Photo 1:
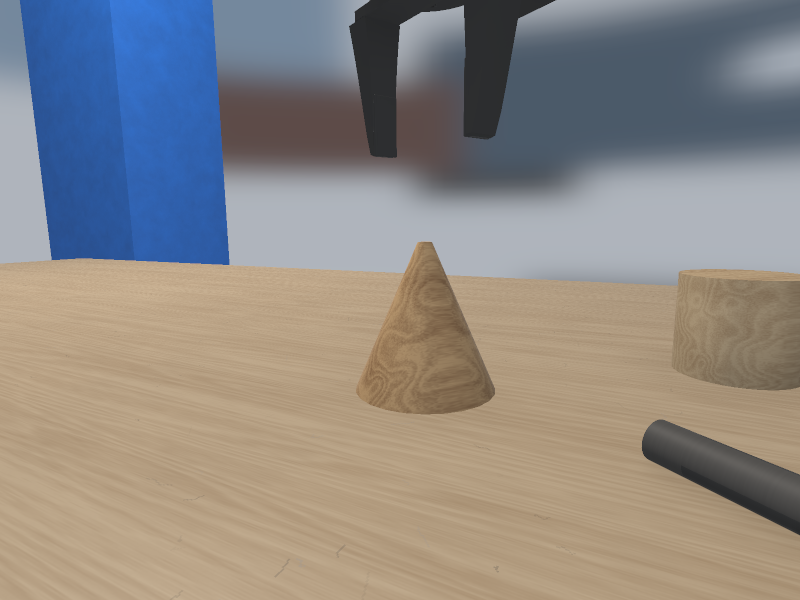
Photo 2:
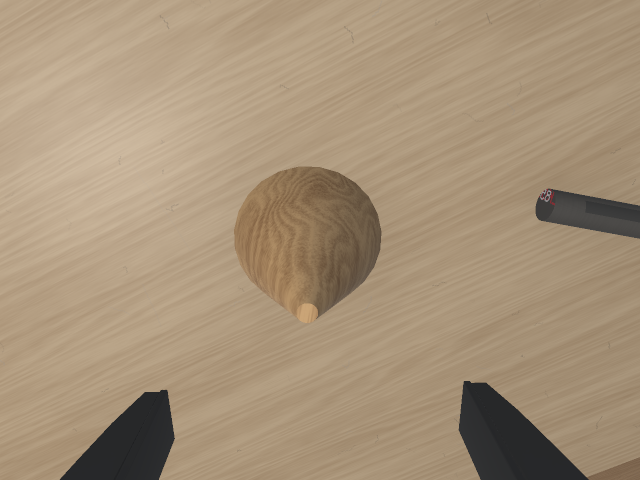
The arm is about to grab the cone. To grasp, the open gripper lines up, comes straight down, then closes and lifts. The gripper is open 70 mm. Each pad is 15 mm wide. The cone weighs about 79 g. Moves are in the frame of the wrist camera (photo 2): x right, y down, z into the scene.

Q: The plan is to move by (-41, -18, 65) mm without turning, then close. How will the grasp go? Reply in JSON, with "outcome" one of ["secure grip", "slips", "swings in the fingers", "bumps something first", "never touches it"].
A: {"outcome": "bumps something first"}
